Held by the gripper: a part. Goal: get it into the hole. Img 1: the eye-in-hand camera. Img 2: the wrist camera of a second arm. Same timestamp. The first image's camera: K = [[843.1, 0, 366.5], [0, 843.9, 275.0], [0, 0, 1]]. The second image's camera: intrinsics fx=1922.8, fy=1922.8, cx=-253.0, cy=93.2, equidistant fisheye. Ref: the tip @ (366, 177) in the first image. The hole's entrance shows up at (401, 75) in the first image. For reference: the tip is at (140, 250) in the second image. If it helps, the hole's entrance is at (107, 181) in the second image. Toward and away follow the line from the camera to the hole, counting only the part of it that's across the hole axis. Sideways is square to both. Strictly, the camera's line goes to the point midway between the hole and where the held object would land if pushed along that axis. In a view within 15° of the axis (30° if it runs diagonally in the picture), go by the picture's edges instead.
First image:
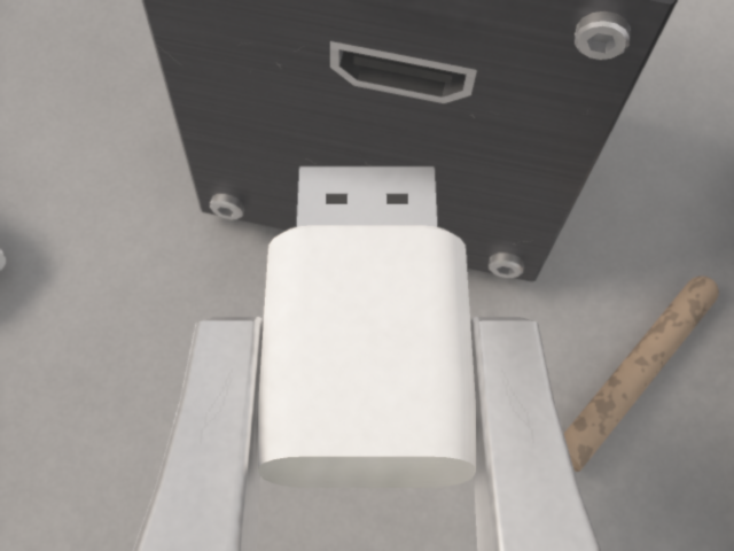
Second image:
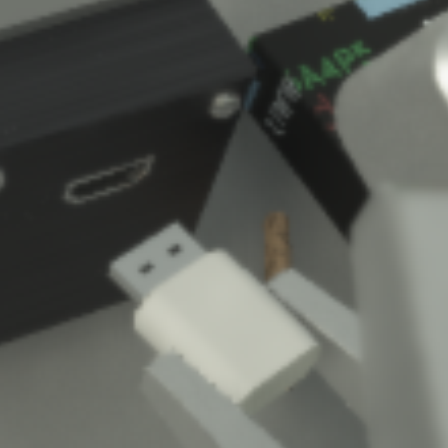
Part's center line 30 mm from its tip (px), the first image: (366, 452)
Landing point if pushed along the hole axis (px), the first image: (392, 80)
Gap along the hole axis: 13 mm
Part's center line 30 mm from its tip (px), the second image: (268, 376)
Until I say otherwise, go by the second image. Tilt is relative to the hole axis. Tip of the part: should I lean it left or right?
Right.
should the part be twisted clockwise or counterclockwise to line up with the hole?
clockwise
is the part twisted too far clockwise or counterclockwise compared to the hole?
counterclockwise
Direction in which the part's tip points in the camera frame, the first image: [0.00, -0.87, 0.49]
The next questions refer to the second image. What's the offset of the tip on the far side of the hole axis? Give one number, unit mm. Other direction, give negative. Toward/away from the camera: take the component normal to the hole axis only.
1
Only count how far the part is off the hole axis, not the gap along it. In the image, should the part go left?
No
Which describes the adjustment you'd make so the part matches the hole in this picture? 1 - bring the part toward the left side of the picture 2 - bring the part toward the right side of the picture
2
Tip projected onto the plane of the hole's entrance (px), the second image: (101, 187)
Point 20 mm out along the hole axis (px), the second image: (167, 276)
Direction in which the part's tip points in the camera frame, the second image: [-0.57, -0.61, 0.56]
